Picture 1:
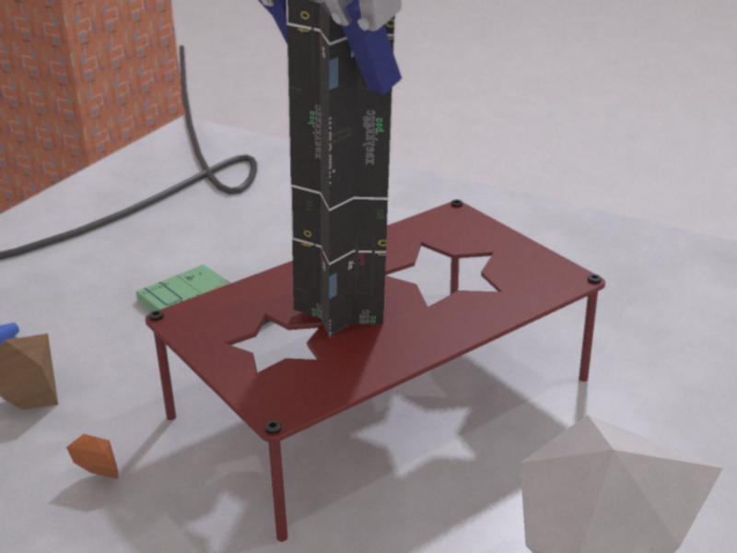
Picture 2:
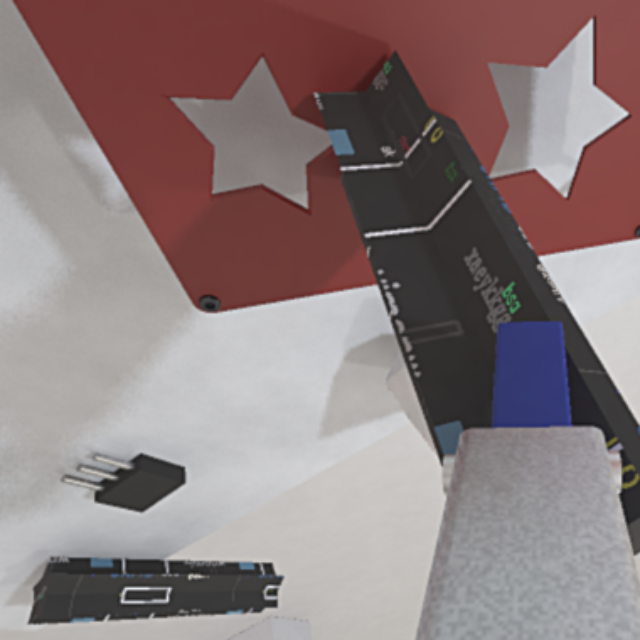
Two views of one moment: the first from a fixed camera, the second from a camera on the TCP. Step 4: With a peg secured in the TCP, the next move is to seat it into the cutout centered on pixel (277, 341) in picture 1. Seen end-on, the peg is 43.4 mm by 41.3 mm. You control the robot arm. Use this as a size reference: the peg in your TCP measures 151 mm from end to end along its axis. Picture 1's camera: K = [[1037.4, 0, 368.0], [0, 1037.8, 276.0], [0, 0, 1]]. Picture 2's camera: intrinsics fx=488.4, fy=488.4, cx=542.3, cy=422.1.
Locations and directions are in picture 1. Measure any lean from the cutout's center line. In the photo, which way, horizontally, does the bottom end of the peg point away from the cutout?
Left
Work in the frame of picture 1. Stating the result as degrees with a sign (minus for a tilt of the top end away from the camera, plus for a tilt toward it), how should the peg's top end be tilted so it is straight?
-3°
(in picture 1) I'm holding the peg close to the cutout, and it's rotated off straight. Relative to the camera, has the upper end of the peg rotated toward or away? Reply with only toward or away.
toward
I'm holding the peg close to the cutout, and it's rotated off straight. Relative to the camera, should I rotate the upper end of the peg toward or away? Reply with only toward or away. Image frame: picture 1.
away
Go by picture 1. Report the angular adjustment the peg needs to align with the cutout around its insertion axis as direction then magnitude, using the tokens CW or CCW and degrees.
CW 4
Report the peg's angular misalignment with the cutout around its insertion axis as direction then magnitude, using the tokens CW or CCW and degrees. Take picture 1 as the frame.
CCW 4
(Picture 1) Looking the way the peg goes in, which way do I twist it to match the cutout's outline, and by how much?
Clockwise, 4°
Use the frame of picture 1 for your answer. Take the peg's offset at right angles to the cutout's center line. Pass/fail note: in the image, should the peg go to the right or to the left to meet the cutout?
To the left
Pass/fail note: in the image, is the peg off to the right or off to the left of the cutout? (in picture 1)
Off to the right
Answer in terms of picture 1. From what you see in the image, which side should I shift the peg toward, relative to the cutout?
The left
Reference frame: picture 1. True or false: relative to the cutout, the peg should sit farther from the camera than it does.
False
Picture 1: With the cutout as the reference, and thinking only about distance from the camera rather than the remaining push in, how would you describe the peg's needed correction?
Closer to the camera
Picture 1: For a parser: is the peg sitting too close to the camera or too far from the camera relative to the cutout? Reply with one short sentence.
It is too far from the camera.
